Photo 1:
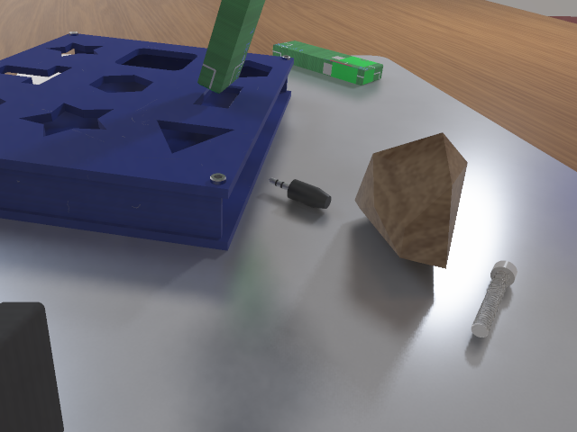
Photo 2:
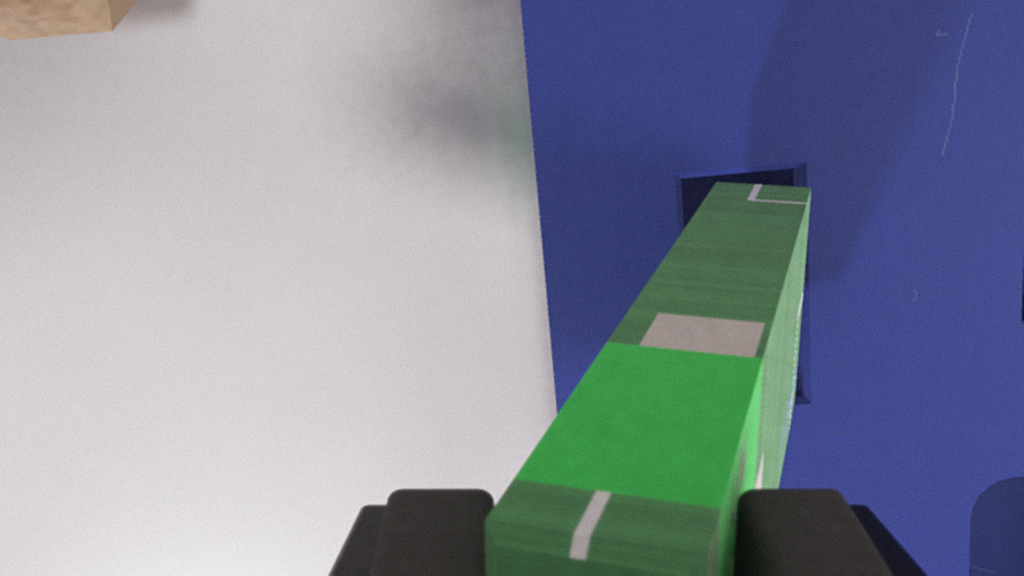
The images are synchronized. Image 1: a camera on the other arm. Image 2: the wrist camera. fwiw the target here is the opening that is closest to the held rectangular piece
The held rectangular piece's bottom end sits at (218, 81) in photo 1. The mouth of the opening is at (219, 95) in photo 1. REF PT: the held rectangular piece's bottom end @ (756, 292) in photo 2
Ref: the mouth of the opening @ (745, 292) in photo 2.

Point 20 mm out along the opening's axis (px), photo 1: (219, 60)
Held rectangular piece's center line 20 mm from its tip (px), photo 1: (229, 48)
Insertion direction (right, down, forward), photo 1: [-0.08, 0.84, 0.54]
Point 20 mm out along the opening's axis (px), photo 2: (774, 332)
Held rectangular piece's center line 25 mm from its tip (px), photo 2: (737, 347)
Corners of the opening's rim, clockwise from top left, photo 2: (682, 179), (800, 168), (805, 398), (693, 408)
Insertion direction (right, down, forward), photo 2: [0.00, -0.28, 0.96]
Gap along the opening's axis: 8.7 mm
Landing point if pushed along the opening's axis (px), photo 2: (745, 276)
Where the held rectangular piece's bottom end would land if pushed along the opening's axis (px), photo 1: (218, 96)

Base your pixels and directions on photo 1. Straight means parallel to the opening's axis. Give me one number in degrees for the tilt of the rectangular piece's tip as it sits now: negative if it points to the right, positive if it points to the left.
+16.8°

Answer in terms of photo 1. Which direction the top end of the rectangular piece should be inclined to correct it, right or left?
It should be inclined to the left.

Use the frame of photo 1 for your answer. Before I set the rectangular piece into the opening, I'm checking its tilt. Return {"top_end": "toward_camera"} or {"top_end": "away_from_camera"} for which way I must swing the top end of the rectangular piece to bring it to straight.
{"top_end": "away_from_camera"}

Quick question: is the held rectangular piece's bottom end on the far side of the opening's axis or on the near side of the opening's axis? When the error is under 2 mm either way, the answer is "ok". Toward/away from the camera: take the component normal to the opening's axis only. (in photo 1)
Near side

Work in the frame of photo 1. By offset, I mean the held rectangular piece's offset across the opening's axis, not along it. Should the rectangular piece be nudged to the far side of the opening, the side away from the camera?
Yes

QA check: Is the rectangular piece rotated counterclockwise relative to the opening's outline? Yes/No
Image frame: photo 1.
No

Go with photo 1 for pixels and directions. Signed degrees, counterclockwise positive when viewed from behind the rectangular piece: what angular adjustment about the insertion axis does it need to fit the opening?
+5.4

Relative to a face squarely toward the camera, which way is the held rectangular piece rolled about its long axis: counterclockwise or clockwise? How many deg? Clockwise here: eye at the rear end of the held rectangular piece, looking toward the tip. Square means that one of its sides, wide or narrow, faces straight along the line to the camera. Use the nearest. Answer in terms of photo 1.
14.0° clockwise

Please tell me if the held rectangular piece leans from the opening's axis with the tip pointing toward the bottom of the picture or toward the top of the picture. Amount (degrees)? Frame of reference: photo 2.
0.9° up
